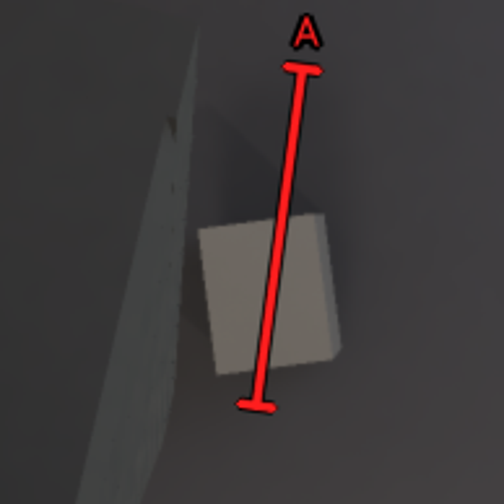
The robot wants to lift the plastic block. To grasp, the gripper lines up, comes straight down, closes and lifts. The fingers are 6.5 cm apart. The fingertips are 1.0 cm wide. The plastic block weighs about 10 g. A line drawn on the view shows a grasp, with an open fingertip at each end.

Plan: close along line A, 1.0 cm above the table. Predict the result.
It's held firmly, and lifts cleanly.
